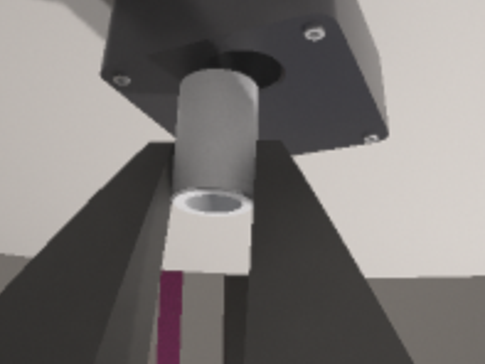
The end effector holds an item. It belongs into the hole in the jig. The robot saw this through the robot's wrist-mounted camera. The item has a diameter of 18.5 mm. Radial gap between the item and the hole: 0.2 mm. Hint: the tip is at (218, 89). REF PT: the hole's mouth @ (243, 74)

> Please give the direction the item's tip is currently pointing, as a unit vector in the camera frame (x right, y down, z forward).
[0.01, -0.89, 0.46]

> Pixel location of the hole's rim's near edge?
(244, 52)

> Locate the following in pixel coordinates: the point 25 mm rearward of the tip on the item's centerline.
(214, 188)

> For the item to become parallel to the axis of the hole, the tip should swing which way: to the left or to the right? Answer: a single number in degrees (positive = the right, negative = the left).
0

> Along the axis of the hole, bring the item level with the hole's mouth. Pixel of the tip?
(219, 77)

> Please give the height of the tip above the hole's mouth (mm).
3.6 mm

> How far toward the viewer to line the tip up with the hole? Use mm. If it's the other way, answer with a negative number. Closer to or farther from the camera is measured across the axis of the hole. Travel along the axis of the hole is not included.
1.7

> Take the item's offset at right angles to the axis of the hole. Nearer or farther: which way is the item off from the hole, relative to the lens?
Farther

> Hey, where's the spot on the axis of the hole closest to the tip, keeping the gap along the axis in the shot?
(242, 87)

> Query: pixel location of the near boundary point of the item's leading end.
(218, 69)

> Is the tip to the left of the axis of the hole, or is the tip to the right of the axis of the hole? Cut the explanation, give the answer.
Left

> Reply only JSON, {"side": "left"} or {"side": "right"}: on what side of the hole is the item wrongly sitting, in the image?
{"side": "left"}

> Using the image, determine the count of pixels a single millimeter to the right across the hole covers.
4.2
